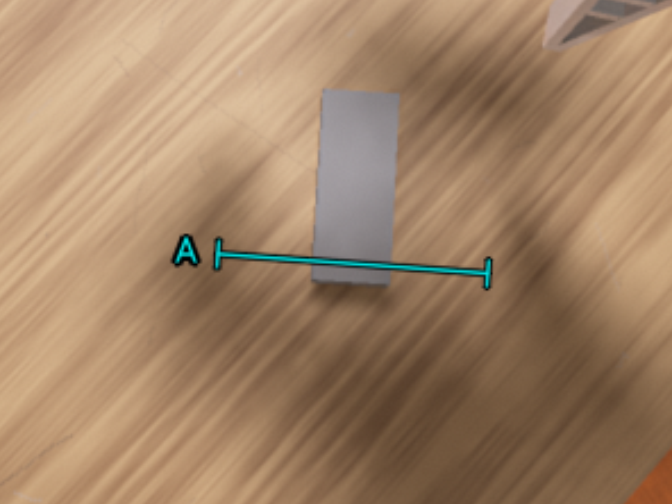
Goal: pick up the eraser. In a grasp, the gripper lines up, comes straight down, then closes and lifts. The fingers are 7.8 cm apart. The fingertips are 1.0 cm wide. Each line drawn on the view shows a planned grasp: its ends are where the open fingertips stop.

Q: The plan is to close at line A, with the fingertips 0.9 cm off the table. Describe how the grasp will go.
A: It's held firmly, and lifts cleanly.
